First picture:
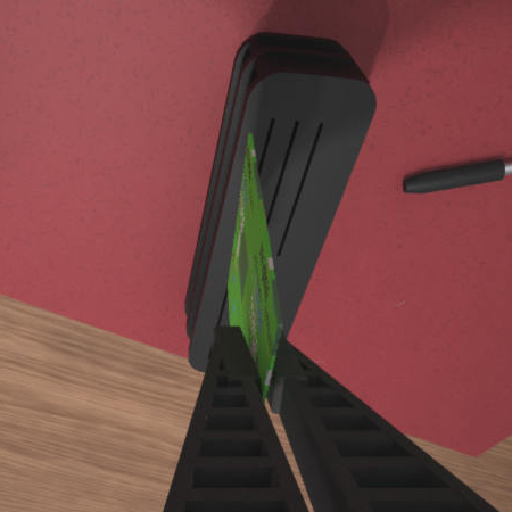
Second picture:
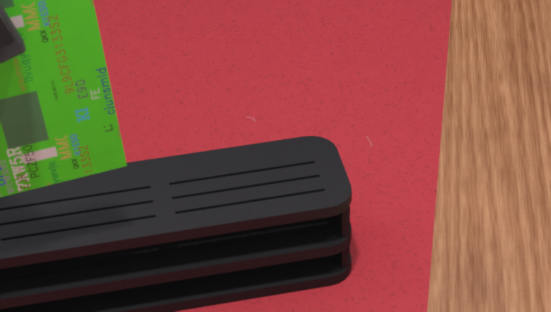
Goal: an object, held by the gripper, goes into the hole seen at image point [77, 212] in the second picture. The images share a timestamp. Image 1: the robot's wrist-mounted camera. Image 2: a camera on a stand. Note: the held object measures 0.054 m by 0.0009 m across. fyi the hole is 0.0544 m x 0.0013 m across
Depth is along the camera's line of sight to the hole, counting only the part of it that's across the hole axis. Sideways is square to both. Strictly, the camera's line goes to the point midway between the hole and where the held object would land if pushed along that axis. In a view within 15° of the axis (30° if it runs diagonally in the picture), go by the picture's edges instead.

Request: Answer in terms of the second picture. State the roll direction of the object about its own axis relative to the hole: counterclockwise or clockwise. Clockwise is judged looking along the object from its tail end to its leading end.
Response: counterclockwise
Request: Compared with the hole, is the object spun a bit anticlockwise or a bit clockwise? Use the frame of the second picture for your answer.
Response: anticlockwise
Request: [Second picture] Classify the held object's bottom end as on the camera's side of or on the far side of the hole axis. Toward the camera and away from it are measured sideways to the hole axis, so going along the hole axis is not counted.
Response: camera's side
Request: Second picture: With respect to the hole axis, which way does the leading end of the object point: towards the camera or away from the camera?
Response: away
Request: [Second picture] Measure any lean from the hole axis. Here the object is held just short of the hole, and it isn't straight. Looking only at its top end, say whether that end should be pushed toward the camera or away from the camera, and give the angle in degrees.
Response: Away from the camera, 4°
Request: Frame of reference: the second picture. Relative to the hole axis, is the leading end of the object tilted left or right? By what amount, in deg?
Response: right, 3°
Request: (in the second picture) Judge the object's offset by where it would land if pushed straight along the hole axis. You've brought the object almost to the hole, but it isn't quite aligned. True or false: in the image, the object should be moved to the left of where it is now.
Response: False
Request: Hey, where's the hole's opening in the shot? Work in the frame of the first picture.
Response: [276, 193]
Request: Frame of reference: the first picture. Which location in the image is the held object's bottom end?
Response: [238, 216]
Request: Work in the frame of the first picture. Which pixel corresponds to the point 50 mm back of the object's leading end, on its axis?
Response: [247, 315]
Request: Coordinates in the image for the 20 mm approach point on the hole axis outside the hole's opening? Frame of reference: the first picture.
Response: [285, 224]
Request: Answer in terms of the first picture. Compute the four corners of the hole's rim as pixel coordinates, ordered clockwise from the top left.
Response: [294, 123], [298, 124], [260, 252], [256, 252]
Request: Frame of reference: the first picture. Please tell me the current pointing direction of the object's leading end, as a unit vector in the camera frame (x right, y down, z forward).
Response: [0.09, -0.66, 0.74]
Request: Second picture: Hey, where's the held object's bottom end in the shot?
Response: [46, 185]
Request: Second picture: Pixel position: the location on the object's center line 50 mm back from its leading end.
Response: [15, 67]
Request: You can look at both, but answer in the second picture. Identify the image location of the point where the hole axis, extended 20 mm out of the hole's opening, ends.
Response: [69, 169]
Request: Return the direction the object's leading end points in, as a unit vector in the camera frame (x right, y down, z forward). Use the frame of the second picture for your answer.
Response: [0.07, 0.72, 0.69]
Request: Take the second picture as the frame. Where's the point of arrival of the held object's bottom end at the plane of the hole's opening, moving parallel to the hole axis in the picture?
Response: [59, 251]
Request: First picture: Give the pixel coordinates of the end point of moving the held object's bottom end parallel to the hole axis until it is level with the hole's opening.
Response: [229, 170]
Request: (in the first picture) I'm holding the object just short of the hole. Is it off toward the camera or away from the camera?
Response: It's off toward the camera.
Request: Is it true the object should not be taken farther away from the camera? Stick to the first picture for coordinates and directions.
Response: No
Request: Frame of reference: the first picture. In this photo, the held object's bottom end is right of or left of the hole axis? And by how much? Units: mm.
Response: left, 14 mm
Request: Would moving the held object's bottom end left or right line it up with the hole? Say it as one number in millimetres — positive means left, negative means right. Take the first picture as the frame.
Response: -14
